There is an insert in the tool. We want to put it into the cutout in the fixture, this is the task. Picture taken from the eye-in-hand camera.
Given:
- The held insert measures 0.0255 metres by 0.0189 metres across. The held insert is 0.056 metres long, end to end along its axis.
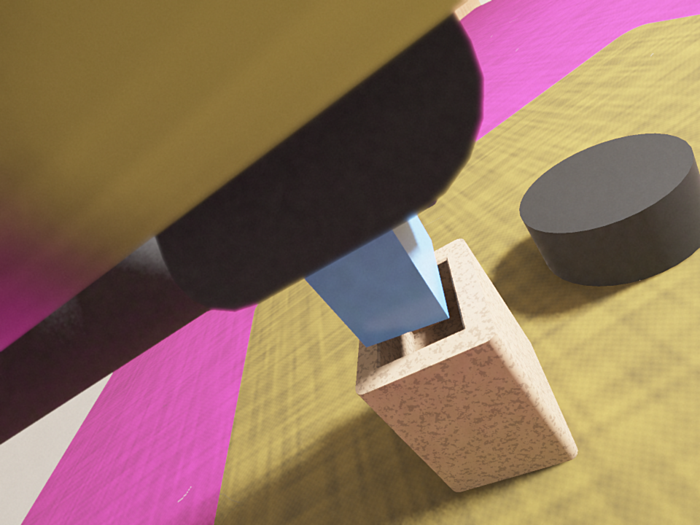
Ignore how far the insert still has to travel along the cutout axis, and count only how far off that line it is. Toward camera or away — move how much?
2.4 mm toward the camera.

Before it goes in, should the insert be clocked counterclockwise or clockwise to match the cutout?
counterclockwise

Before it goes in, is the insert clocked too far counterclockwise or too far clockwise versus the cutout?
clockwise

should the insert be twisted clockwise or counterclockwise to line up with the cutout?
counterclockwise

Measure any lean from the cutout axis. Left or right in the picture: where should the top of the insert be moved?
Left

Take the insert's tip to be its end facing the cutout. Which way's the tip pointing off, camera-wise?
Away from the camera.
